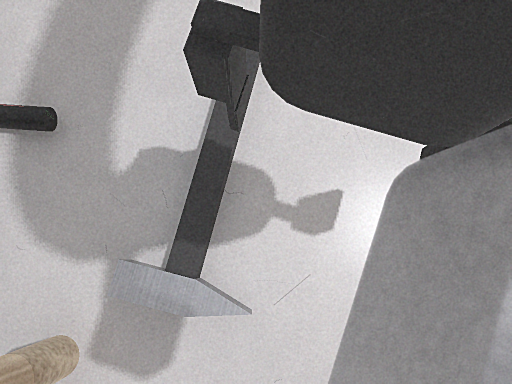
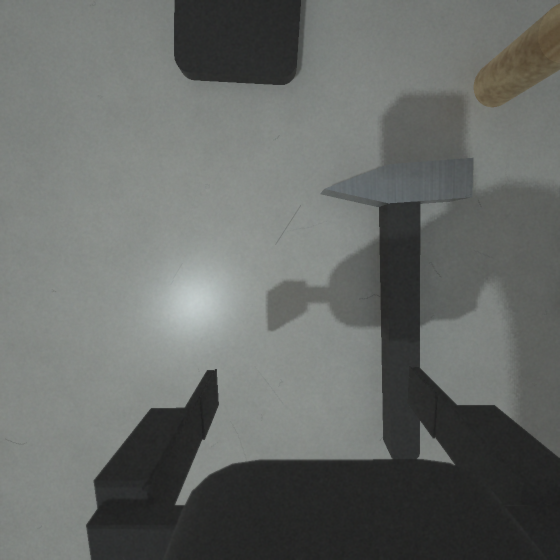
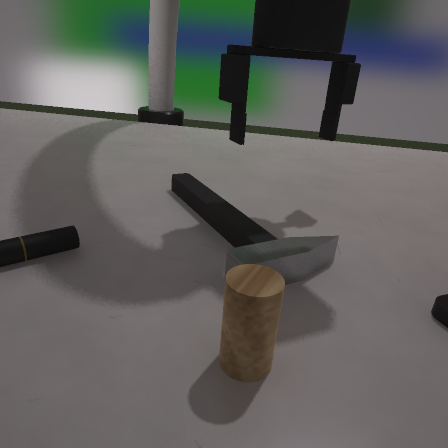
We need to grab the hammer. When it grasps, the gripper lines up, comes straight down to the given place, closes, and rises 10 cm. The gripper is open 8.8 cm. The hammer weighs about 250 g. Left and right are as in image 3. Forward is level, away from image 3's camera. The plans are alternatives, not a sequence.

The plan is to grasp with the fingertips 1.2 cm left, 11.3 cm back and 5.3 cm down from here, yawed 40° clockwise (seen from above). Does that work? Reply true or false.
true

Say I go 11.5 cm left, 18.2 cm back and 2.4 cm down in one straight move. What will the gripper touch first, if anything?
Nothing

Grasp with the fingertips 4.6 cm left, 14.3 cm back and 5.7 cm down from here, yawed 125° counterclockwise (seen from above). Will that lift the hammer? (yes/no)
no

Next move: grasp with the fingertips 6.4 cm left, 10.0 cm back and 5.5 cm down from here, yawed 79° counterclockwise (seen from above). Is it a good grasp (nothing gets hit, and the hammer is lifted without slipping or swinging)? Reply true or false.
false

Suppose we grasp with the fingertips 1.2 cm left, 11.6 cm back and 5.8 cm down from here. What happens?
A finger hits the hammer on the way in.

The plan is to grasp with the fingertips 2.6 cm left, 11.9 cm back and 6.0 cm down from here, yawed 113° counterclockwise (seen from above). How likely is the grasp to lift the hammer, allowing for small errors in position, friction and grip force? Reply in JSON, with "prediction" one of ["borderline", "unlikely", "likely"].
{"prediction": "likely"}

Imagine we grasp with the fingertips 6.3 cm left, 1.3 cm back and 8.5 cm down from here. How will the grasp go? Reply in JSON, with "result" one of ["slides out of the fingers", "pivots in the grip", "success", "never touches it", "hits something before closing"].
{"result": "hits something before closing"}

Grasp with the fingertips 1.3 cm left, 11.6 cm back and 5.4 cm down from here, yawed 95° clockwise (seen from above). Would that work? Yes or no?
No
